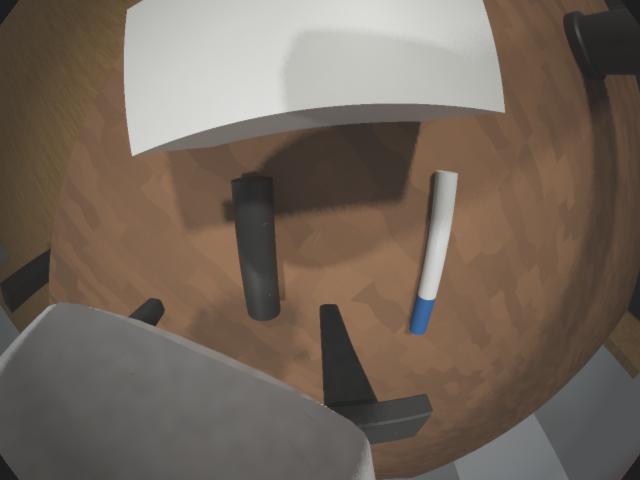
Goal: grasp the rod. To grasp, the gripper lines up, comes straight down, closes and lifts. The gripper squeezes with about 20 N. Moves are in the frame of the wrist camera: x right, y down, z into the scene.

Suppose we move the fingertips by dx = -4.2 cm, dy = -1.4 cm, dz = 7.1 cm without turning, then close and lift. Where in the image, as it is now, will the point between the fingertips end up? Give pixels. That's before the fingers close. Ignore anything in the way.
[212, 259]

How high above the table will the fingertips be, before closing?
1.6 cm

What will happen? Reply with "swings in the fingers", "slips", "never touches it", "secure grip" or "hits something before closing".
hits something before closing

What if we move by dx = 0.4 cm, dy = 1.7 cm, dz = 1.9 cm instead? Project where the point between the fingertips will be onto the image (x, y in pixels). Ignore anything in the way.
[257, 334]

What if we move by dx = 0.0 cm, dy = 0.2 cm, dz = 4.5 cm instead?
[260, 291]

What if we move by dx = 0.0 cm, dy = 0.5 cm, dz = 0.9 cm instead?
[240, 316]

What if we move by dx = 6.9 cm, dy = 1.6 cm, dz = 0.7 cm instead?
[403, 340]

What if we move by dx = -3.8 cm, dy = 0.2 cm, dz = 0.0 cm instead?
[156, 306]

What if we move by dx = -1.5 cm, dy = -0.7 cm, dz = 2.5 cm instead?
[221, 280]

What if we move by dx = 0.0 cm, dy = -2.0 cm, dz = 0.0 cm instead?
[230, 258]

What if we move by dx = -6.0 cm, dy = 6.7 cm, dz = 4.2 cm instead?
[183, 378]
